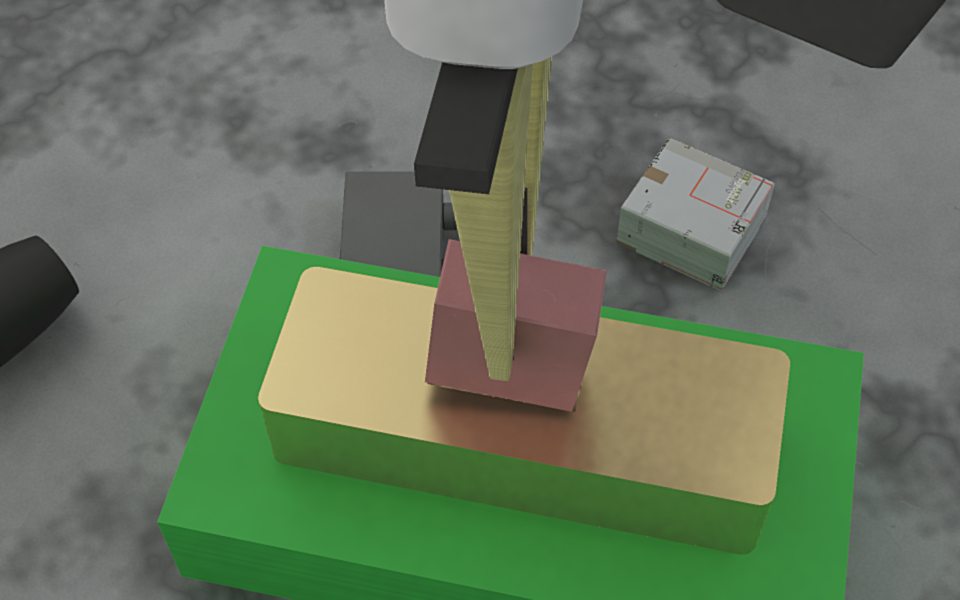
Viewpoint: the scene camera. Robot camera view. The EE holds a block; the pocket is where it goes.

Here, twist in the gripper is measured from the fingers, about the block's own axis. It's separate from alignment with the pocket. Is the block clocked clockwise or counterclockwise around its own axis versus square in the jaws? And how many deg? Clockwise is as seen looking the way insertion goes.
0°
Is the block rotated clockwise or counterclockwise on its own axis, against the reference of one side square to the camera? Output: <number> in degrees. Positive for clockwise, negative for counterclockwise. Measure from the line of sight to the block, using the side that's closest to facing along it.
-2
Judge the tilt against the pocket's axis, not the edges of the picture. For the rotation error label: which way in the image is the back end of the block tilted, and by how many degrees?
Right, 5°
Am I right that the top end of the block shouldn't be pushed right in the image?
Yes
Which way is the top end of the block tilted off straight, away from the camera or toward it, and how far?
Toward the camera, 4 degrees
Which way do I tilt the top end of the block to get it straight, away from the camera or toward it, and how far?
Away from the camera, 4 degrees
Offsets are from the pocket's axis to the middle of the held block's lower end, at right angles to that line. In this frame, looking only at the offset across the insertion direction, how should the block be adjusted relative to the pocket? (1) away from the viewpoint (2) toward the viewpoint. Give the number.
1
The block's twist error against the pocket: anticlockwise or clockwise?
The twist error is anticlockwise.
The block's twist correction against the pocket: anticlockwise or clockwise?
The twist correction is clockwise.
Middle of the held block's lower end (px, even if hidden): (503, 367)
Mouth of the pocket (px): (508, 367)
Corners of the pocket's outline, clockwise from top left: (443, 324), (588, 350), (575, 411), (427, 384)
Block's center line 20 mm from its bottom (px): (512, 328)
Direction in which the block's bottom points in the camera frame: [-0.09, 0.50, 0.86]
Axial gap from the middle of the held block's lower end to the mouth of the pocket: 4.0 mm
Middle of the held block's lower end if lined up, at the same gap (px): (508, 358)
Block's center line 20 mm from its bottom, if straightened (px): (504, 323)
